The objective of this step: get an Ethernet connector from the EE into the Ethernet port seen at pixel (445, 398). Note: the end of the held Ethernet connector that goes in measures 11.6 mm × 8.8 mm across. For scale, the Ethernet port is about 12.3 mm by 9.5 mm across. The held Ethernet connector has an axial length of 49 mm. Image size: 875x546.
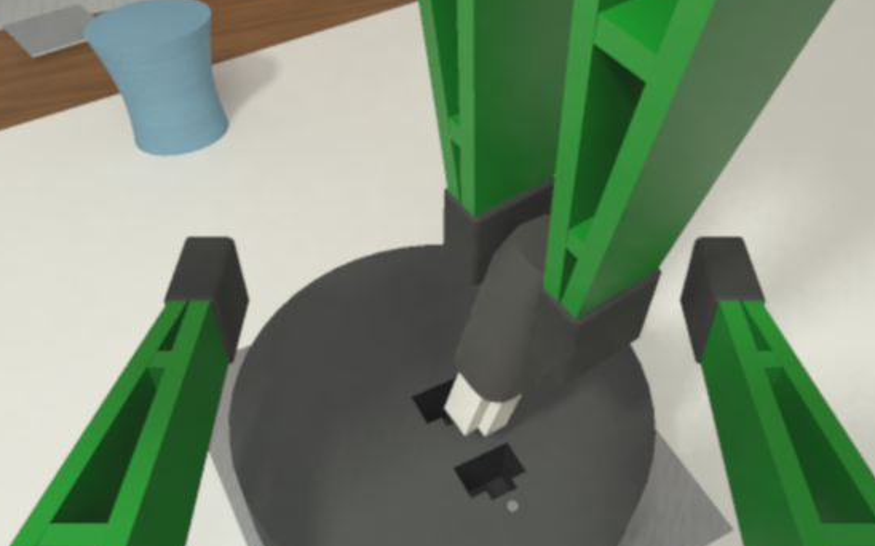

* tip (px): (478, 409)
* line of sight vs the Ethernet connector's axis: 33.5°
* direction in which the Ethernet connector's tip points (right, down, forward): [-0.22, 0.60, 0.77]
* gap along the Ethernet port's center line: 7.6 mm
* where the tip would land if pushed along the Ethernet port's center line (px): (476, 428)
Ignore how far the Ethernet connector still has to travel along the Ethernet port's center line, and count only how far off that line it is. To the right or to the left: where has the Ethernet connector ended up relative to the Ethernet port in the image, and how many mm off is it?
To the right, 6.6 mm
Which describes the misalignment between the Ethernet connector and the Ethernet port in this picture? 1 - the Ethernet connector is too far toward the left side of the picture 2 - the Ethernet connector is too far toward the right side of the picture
2
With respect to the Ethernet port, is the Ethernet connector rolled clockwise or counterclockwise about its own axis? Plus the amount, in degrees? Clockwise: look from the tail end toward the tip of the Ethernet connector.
counterclockwise, 7.5°
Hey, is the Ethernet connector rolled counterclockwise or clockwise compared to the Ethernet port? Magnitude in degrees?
counterclockwise, 7.5°
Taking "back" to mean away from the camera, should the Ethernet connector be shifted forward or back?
back
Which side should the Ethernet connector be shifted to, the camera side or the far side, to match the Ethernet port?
The far side, 6.5 mm.
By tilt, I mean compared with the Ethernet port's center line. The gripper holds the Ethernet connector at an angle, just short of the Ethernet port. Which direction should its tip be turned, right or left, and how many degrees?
Right, 10.2 degrees
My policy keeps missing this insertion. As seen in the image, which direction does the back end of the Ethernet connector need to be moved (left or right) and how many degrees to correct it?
Left, 10.2 degrees
